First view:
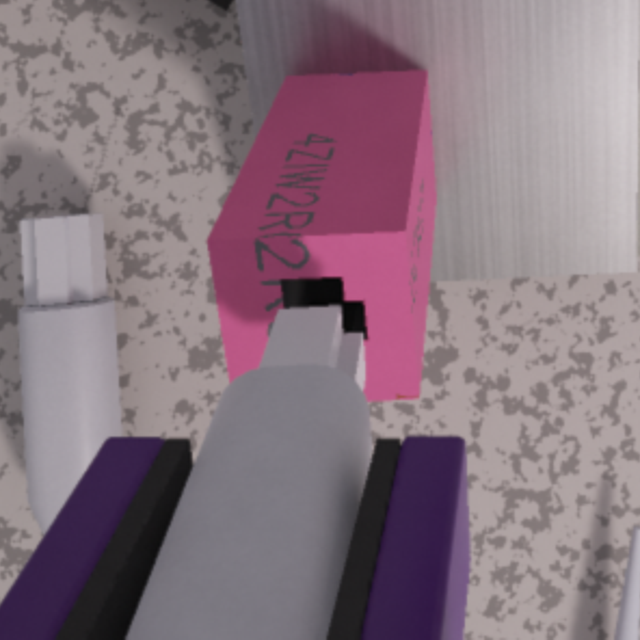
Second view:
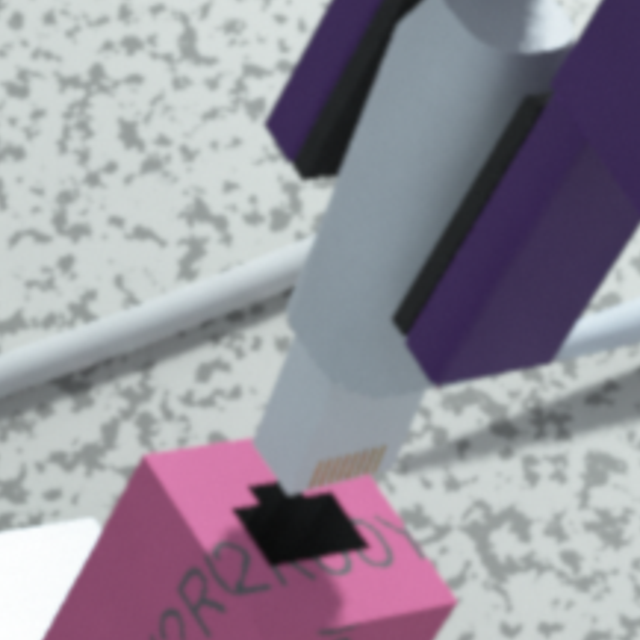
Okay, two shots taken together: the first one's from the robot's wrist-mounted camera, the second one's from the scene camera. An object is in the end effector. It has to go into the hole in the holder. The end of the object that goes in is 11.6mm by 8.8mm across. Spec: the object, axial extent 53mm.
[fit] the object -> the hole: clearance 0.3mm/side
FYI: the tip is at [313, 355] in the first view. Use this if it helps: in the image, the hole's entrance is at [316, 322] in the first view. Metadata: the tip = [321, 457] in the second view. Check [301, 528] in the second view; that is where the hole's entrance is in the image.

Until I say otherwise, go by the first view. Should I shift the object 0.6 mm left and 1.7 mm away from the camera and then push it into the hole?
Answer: No. Swing the object's tail end 8° away from the camera, pivoting on its tip. Then make that move, and guide it straight in.
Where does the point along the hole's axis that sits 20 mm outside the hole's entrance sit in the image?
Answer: [288, 434]
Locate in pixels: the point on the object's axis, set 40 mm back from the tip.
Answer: [250, 614]
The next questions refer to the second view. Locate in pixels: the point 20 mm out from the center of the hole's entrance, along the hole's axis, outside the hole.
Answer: [391, 377]
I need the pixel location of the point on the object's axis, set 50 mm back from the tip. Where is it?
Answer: [494, 39]
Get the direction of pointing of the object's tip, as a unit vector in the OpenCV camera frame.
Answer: [-0.29, 0.77, 0.57]
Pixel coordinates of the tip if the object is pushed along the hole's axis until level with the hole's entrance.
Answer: [283, 522]
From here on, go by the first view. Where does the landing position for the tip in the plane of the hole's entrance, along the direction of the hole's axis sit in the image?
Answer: [324, 311]
